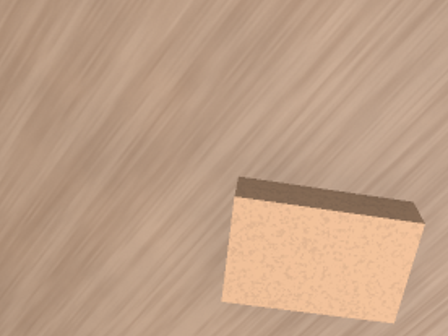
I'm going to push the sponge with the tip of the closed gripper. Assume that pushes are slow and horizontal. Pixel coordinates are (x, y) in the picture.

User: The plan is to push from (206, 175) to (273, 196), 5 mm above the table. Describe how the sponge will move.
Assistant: It slides, and turns clockwise by about 10° (seen from above).
